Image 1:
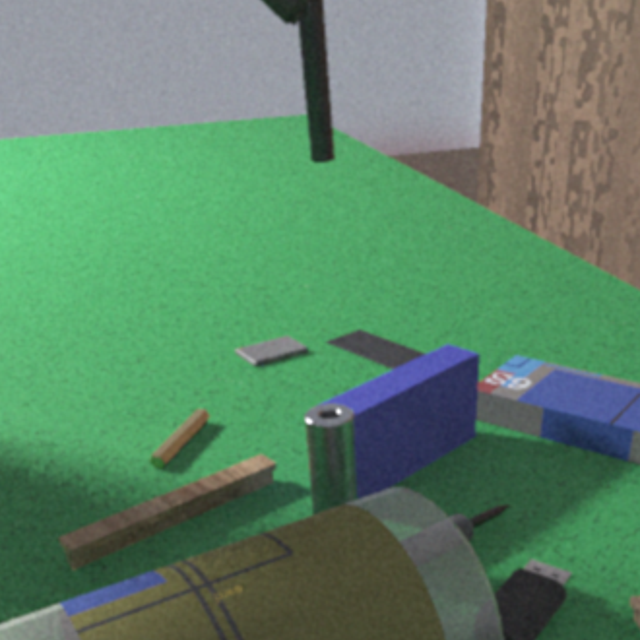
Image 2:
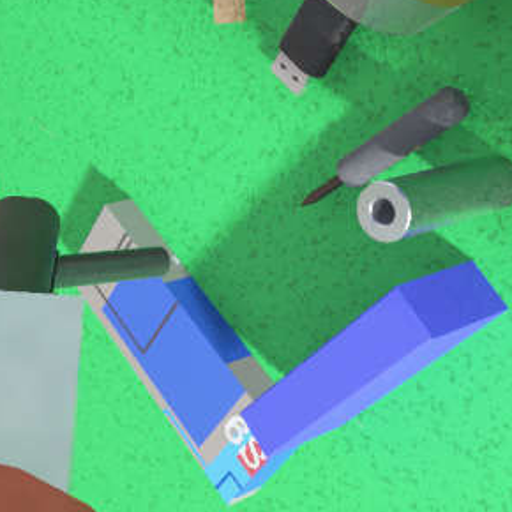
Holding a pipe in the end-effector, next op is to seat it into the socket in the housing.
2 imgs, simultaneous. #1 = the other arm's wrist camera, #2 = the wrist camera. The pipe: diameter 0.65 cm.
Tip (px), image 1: [322, 158]
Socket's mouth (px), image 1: [329, 413]
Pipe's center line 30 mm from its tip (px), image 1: [311, 24]
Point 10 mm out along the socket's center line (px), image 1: [327, 384]
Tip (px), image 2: [159, 261]
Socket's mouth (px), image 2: [381, 212]
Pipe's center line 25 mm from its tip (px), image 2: [67, 270]
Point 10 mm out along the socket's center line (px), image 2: [357, 218]
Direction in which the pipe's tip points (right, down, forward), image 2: [0.78, -0.05, 0.62]
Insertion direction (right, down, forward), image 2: [0.80, -0.17, 0.57]
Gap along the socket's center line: 73.8 mm
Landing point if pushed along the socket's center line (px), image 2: [373, 206]
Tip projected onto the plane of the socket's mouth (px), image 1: [336, 415]
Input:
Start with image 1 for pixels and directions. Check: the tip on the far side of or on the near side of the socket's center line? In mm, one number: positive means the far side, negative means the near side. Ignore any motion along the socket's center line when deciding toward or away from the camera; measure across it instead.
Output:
-1.2
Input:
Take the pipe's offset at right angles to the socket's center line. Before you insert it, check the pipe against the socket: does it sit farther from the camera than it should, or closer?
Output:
Closer
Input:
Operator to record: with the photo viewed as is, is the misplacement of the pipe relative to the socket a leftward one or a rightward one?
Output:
Rightward
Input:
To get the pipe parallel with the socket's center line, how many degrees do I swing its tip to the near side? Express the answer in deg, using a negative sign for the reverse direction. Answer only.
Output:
7
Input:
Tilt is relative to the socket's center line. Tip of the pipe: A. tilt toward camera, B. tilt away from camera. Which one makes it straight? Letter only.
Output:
A
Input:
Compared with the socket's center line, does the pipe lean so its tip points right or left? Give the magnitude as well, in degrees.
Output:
Right, 2°
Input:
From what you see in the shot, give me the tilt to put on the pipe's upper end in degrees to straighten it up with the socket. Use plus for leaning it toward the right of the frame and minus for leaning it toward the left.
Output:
2°
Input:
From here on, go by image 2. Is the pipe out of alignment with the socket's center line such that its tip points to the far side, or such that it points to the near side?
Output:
Far side
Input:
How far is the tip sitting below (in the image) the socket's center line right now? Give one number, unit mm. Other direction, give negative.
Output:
-2.0
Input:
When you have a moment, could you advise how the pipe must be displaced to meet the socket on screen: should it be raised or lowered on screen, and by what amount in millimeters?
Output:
Lowered, 2.0 mm
